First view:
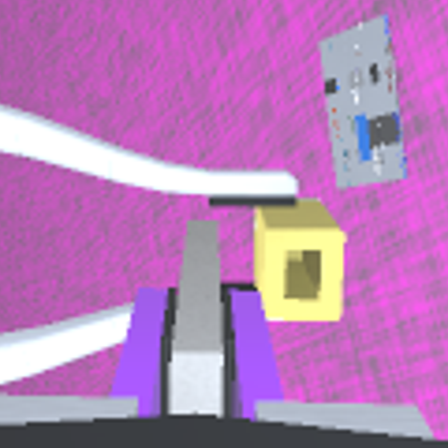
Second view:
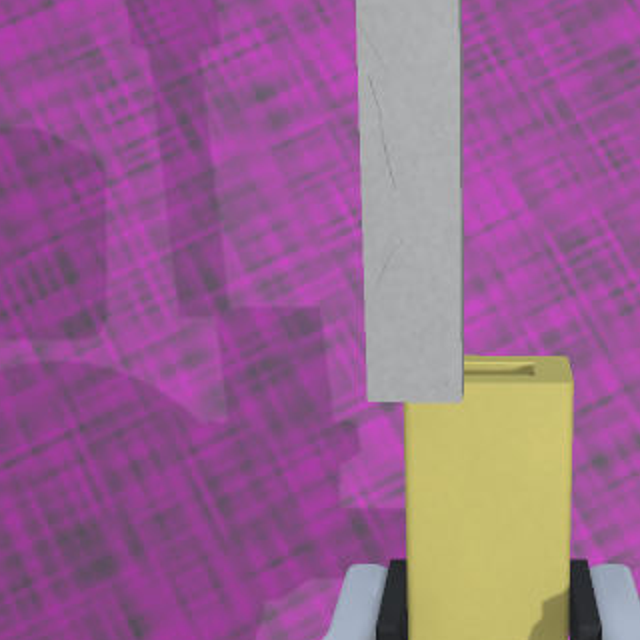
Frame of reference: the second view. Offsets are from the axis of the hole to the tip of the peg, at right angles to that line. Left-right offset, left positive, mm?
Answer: 7.4 mm

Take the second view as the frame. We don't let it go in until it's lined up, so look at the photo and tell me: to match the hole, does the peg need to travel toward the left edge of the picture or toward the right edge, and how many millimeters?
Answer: Toward the right edge, 7.4 mm

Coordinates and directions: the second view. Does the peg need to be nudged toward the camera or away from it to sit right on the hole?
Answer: Away from it

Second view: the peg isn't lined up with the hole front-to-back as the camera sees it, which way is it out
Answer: forward, toward the camera

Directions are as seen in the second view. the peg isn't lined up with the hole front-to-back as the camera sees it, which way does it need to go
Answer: back, away from the camera
